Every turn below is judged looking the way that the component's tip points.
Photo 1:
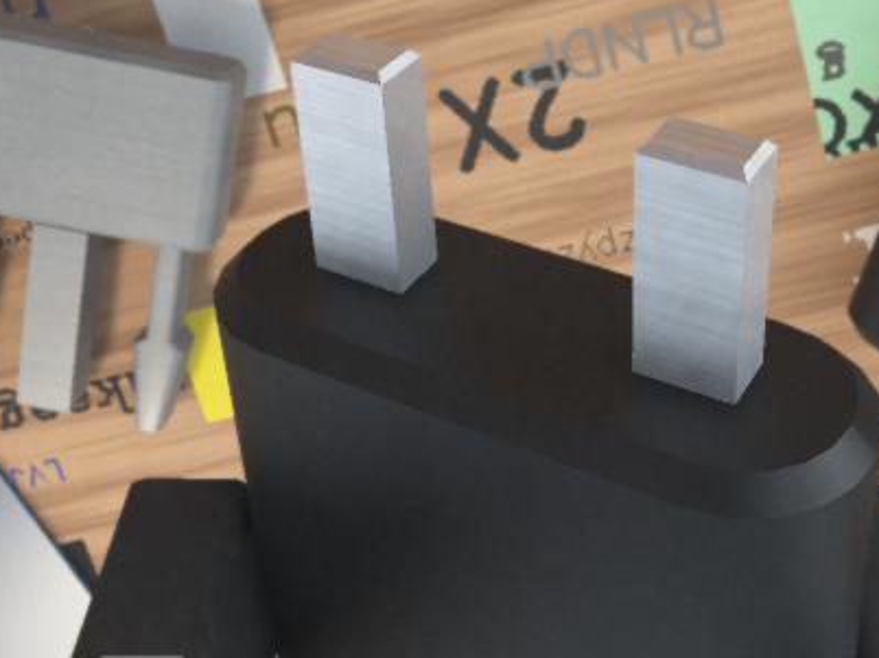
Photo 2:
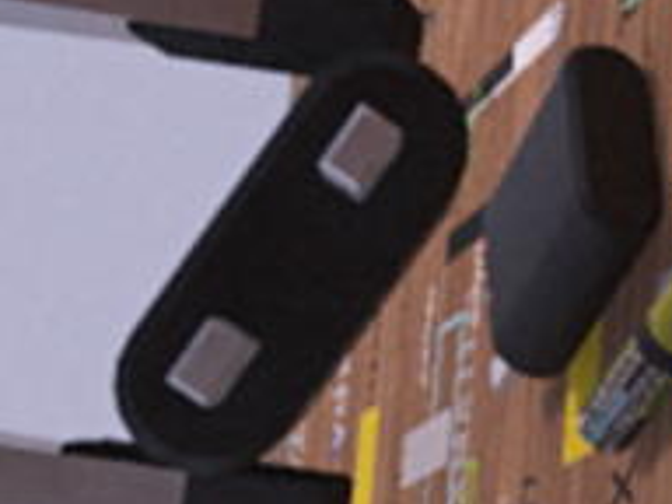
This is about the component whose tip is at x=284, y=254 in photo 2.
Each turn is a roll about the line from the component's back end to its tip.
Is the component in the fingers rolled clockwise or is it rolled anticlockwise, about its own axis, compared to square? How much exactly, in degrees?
26 deg anticlockwise
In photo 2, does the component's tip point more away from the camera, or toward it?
Toward
